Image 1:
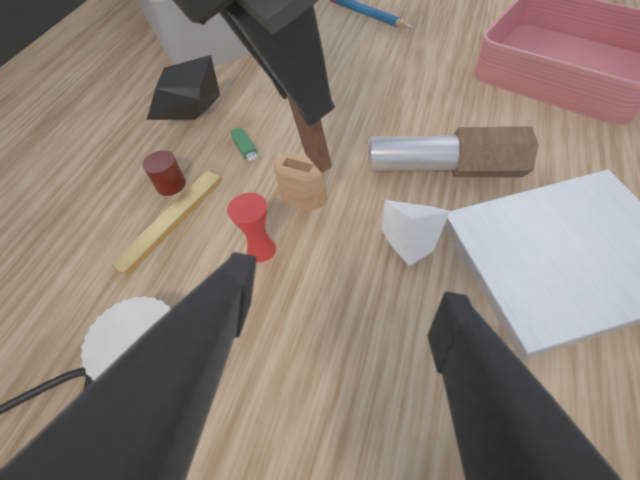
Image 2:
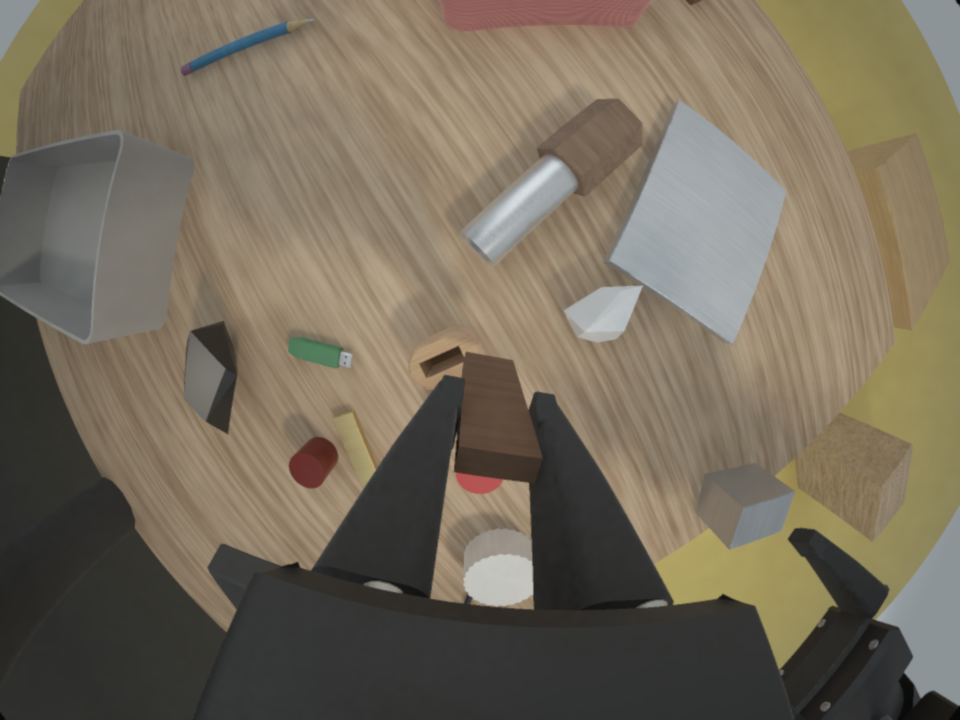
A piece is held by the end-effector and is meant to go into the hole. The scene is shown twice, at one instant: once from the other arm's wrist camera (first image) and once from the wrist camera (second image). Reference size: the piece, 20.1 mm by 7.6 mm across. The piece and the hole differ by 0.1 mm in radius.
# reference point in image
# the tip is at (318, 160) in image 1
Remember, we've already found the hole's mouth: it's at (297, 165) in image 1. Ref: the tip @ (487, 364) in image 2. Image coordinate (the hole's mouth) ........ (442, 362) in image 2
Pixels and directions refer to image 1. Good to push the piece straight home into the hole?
No. Tilt the piece's rear end 6.5 deg right and 4.3 deg away from the camera, pivoting on its tip. Roll it 35.1 deg counterclockwise, as seen from its rear end. Move the piece 13.4 mm left and 15.2 mm away from the camera. Then slide it straight in.
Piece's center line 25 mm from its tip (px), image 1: (310, 130)
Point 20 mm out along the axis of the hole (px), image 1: (293, 141)
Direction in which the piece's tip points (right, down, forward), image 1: [0.17, 0.50, 0.85]
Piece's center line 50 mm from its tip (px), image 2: (493, 421)
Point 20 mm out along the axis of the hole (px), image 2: (438, 372)
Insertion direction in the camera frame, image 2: [-0.01, -0.18, 0.98]
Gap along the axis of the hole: 15.7 mm
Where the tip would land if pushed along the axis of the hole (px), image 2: (486, 357)
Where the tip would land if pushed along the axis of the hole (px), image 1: (320, 178)

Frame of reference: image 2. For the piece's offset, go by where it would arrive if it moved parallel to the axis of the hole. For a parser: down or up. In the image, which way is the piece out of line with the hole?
up

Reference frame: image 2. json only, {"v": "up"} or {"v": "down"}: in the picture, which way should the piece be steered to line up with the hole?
{"v": "down"}
